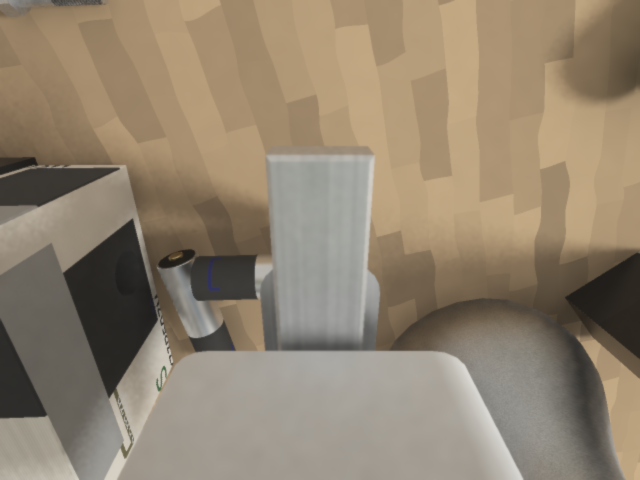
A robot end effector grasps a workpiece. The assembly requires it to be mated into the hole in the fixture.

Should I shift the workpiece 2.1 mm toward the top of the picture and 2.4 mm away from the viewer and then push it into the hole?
Yes. It's already straight, so go ahead.
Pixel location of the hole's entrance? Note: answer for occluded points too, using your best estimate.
(128, 273)
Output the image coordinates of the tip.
(197, 278)
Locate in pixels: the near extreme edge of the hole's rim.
(115, 273)
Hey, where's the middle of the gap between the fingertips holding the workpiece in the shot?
(320, 268)
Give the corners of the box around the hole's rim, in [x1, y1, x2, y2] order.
[115, 250, 139, 296]
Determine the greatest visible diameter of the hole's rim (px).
46 px
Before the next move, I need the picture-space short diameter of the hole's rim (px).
24 px
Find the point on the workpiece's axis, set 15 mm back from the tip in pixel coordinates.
(244, 277)
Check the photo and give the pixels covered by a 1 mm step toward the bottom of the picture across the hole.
3.1
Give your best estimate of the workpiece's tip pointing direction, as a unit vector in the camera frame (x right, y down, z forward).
[-1.00, 0.03, -0.01]
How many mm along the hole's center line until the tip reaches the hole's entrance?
23.3 mm
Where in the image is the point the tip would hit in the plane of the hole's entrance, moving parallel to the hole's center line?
(124, 279)
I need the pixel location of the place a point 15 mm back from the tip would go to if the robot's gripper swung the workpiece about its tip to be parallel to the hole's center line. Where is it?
(244, 277)
